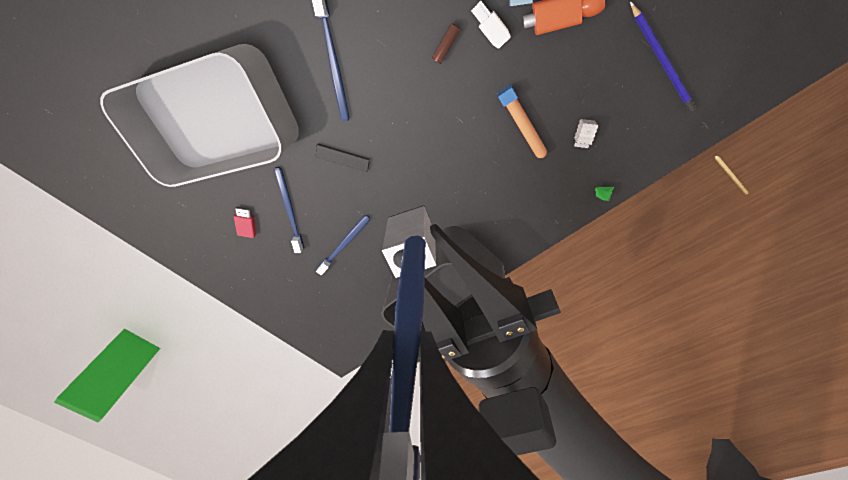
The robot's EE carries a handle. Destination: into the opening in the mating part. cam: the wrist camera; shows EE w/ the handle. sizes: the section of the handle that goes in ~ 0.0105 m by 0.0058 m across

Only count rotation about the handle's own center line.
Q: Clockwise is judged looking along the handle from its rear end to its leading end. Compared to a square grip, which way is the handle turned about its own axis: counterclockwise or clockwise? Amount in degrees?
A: Counterclockwise, 9 degrees
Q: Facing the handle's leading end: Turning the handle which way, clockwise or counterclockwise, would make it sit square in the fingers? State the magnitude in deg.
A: Counterclockwise, 9 degrees
